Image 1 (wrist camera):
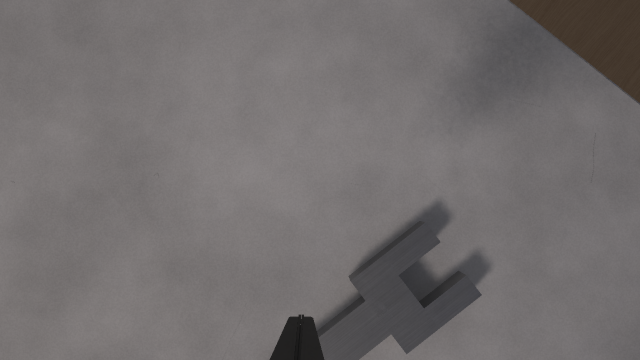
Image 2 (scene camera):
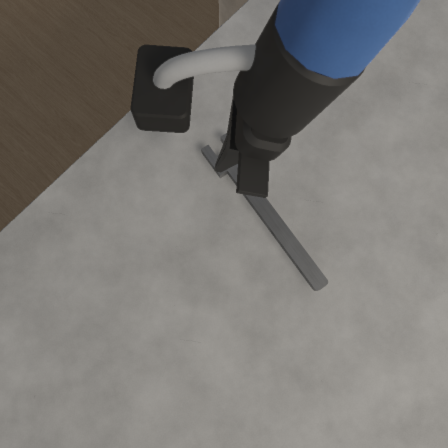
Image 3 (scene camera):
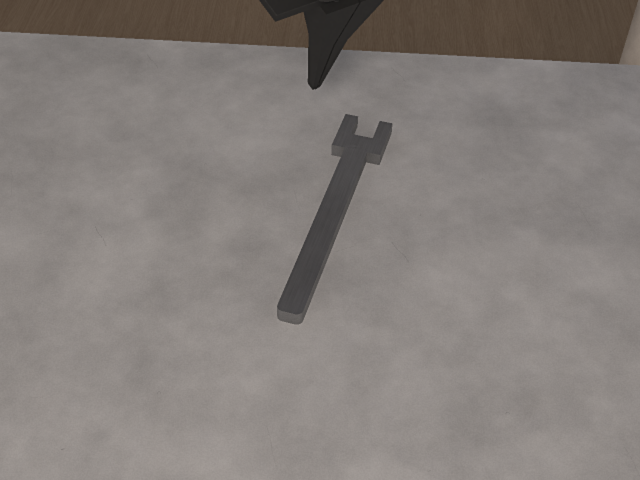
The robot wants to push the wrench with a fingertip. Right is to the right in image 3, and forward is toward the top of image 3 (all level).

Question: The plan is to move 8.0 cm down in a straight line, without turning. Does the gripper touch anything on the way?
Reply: Yes
